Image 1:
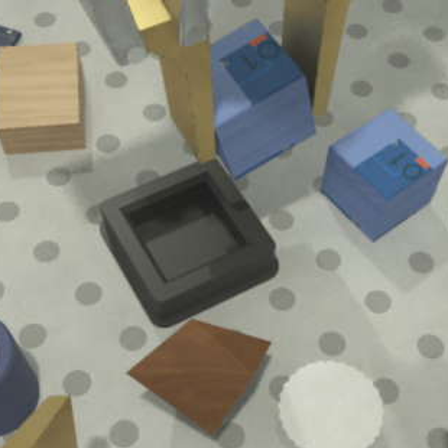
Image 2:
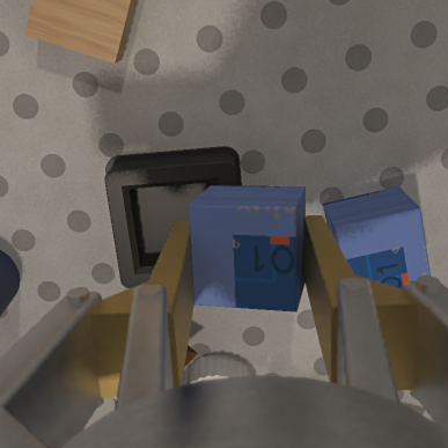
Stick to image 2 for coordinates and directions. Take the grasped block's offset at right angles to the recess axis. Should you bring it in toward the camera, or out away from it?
Out away from it
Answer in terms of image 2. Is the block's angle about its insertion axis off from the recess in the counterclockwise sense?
No.
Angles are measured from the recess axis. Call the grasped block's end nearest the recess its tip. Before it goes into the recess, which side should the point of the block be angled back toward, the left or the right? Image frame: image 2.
It should be angled back toward the left.
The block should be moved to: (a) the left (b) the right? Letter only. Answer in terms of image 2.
a
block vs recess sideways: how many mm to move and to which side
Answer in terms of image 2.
27.6 mm, left
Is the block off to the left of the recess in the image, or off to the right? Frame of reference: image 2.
It's off to the right.
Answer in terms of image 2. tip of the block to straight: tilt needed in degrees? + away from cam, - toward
-4°
